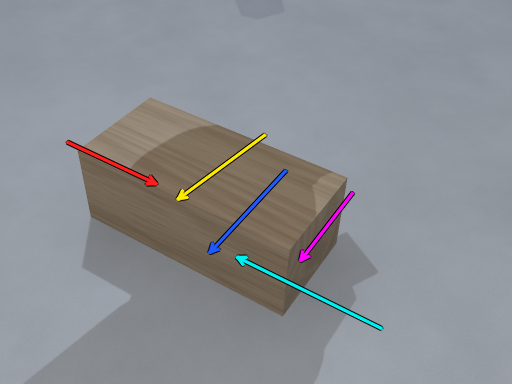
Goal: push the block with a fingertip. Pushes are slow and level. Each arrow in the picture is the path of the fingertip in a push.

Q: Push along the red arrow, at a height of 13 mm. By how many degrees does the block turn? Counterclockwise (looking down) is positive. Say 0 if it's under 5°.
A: 0
